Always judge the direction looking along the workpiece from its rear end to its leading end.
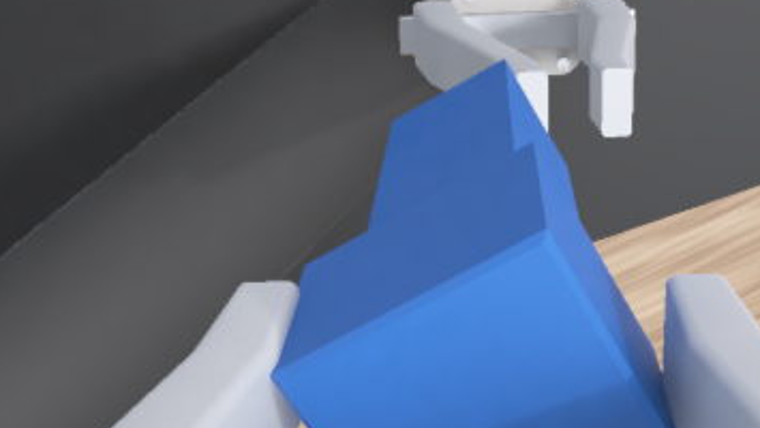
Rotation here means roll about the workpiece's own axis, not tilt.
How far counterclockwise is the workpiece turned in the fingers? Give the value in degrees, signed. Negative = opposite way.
28.8

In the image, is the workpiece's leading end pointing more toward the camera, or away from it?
Away

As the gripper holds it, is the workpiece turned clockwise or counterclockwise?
Counterclockwise
